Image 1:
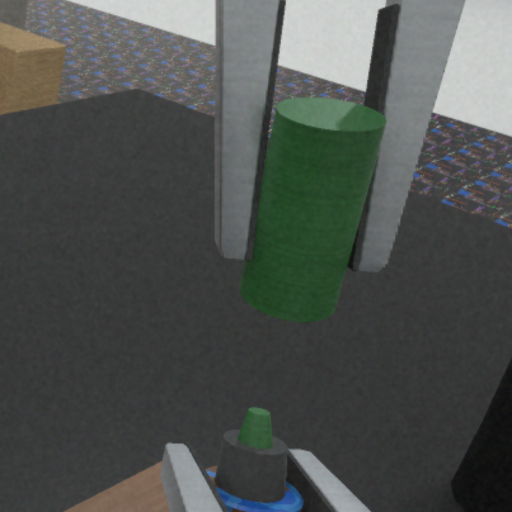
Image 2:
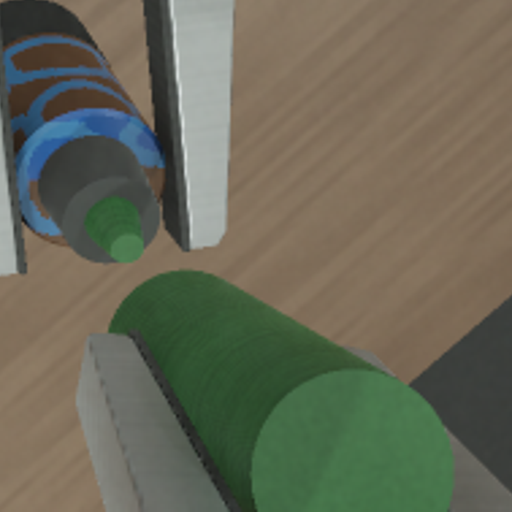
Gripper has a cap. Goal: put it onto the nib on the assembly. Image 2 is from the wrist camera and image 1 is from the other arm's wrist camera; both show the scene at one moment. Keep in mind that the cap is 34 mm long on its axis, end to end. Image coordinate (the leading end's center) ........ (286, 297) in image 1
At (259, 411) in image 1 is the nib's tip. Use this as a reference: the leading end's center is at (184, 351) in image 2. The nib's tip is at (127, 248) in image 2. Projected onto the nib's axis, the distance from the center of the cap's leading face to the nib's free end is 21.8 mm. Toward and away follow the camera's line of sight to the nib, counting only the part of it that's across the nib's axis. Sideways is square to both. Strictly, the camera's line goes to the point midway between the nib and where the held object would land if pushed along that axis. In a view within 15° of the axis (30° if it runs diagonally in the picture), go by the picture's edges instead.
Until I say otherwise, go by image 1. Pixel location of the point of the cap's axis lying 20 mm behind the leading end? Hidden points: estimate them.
(311, 193)
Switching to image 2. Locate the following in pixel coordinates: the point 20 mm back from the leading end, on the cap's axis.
(274, 417)
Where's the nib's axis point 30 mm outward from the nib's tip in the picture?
(227, 426)
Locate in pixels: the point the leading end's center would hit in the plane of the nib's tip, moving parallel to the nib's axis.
(116, 230)
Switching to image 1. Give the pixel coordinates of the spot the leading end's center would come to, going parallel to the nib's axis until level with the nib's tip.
(270, 416)
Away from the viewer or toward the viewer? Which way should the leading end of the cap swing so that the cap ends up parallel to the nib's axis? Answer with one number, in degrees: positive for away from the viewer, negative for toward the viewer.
-19
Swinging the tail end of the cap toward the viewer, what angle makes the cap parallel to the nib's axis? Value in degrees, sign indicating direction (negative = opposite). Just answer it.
-19
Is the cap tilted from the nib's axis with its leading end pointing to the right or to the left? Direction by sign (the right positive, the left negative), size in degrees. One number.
-5
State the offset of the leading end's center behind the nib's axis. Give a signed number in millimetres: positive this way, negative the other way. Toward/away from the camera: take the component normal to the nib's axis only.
-1.8
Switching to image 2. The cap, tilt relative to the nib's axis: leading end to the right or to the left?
left
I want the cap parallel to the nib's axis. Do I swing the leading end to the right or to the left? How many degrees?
11° right
